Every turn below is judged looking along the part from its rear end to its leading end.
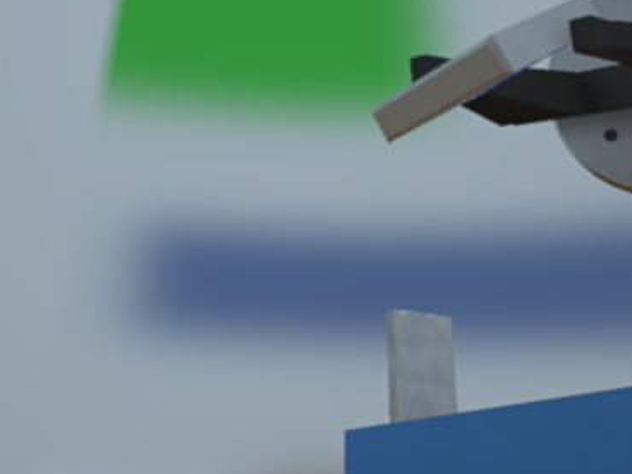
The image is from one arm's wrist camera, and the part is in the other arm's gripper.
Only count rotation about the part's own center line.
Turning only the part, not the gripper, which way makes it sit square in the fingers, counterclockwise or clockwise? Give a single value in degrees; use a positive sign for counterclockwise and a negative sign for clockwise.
16.2

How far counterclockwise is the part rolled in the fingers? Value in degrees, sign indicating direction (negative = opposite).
-16.2
